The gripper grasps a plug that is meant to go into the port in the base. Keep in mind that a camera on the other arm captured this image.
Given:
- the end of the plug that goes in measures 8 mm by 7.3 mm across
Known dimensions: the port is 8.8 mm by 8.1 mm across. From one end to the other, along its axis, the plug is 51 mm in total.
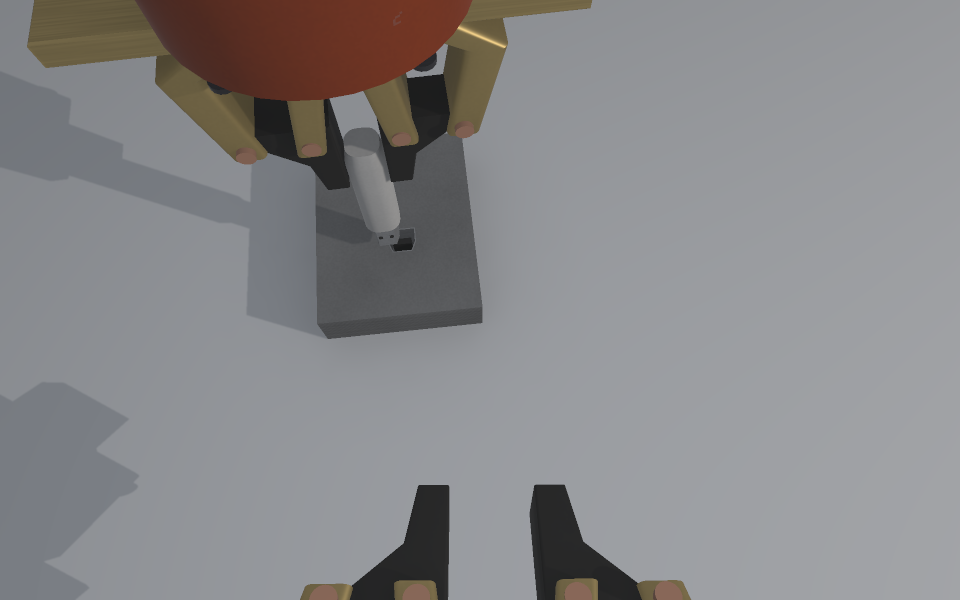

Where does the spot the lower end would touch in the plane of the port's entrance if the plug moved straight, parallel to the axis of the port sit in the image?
(389, 242)

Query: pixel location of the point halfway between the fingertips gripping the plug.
(368, 166)

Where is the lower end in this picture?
(387, 235)

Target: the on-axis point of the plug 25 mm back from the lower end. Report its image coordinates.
(376, 195)

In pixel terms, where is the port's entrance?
(401, 240)

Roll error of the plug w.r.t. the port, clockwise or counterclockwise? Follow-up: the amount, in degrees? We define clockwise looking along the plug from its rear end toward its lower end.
2° counterclockwise

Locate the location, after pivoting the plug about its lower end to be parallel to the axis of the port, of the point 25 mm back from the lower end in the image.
(376, 195)

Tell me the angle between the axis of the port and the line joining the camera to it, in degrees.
28

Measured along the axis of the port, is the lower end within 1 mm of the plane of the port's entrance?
no
